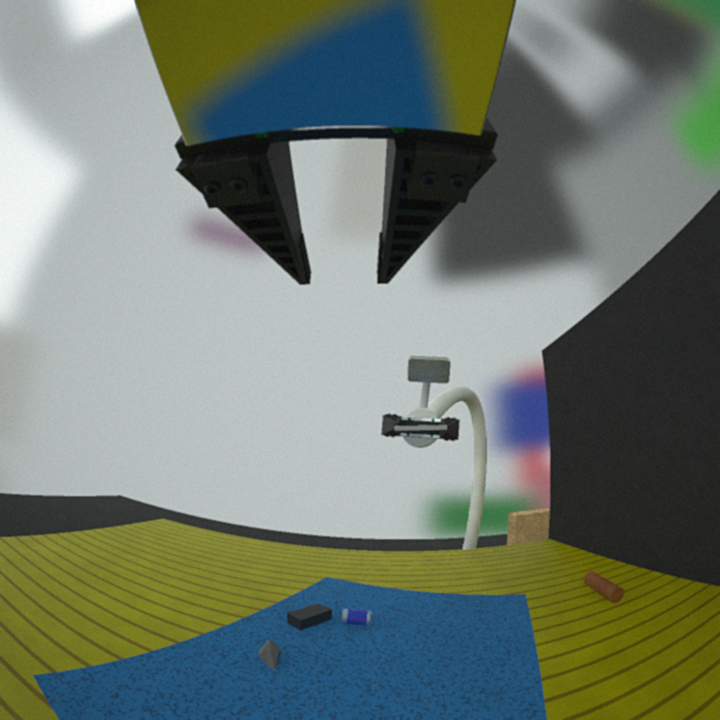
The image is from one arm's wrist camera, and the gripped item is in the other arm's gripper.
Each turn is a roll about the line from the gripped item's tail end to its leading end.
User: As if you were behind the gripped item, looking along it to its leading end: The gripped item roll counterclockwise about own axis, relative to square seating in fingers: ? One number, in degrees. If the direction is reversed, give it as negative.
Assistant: -5
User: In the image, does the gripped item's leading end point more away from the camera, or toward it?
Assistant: toward
